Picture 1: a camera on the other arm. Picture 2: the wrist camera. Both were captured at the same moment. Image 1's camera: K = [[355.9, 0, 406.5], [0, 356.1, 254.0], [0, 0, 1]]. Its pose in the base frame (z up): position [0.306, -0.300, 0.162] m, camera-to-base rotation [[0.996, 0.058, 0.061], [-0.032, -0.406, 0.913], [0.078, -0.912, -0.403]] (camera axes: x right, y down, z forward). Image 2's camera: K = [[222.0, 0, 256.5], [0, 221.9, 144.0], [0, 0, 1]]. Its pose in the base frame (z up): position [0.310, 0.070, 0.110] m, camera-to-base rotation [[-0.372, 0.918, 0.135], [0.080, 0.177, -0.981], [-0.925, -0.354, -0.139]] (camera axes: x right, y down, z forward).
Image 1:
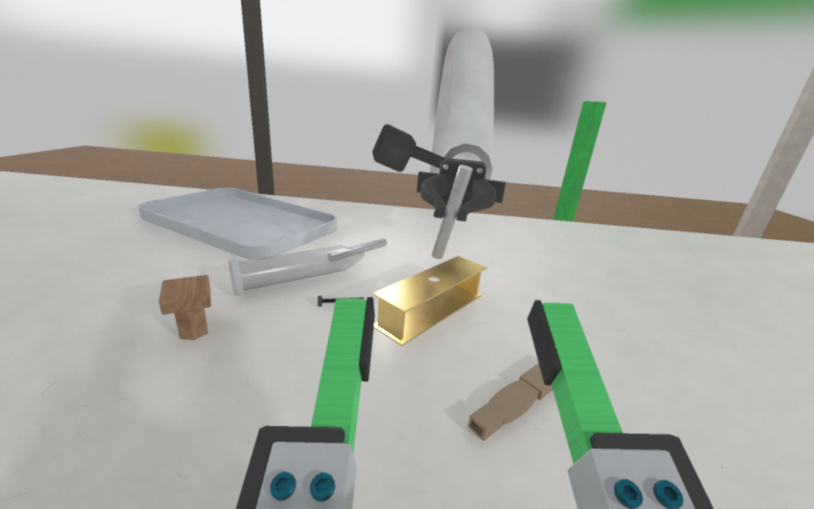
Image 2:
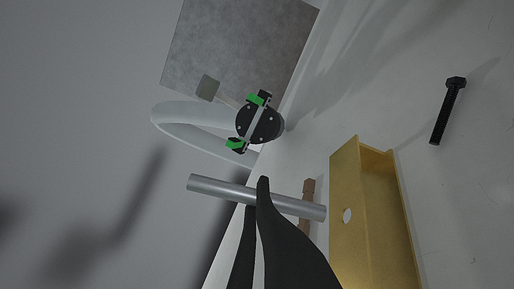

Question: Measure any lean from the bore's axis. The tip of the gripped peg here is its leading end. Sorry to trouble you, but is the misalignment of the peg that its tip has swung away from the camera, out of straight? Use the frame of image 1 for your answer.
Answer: Yes
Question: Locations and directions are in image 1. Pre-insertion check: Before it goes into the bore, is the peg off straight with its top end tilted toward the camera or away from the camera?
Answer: Its top end is tilted 6° toward the camera.
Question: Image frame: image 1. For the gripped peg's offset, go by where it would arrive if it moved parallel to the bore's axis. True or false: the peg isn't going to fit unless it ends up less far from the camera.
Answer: True
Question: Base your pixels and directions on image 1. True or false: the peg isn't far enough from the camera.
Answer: False
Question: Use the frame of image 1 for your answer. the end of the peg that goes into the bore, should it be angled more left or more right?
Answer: right
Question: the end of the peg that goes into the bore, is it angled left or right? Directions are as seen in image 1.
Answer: left
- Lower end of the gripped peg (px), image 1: [437, 256]
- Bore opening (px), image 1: [433, 278]
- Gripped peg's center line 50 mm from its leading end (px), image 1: [455, 199]
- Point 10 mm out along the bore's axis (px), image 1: [435, 267]
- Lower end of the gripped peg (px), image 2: [323, 213]
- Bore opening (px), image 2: [345, 215]
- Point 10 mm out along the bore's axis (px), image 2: [330, 210]
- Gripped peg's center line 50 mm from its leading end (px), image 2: [234, 192]
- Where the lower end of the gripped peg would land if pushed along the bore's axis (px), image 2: [350, 223]
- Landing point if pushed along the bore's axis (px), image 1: [434, 274]
